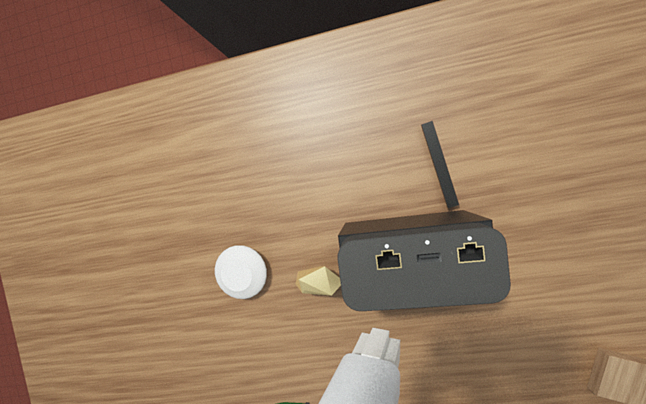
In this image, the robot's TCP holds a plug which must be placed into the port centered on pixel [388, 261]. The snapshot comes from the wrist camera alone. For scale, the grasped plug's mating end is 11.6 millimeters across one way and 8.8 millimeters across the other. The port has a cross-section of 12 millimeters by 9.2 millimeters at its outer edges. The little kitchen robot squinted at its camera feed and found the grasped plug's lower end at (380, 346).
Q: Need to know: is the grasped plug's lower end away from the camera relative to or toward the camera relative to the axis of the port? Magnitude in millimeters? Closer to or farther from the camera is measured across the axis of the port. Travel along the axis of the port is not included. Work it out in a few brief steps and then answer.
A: Tip at (380, 346), port at (388, 261)
Gap along the axis ≈ 74.3 mm
Pushed straight in, it lands at (376, 273)
Its miss has a component of 10.4 px away from the camera
Scale that way ≈ 1.83 px/mm
Offset = 10.4 / 1.83 = 5.7 mm
Answer: Away, 5.7 mm

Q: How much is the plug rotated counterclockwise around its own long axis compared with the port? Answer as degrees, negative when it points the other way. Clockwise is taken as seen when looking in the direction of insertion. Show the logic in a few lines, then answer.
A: Across its tip, its midline runs from (362, 342) to (400, 349)
Matched to the port, that would run from (362, 344) to (399, 347)
So it's rolled about 8° clockwise
Answer: -8

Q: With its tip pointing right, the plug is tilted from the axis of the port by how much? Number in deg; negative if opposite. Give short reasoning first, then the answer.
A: Tip at (380, 346)
20 mm back along its center line: (365, 389)
If it were straight, that would be at (383, 390)
The difference has a component of 17.3 px left
At about 4.13 px/mm, that's 17.3 / 4.13 = 4.2 mm
Its rear end leans asin(4.2 / 20) = 12° that way, so its tip points right
Answer: 12

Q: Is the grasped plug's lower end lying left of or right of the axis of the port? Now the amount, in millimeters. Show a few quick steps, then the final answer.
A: Tip at (380, 346), port at (388, 261)
Gap along the axis ≈ 74.3 mm
Pushed straight in, it lands at (376, 273)
Its miss has a component of 13.3 px left
Scale that way ≈ 1.88 px/mm
Offset = 13.3 / 1.88 = 7.1 mm
Answer: Left, 7.1 mm

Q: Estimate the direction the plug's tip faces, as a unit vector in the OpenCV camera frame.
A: [0.36, -0.10, 0.93]
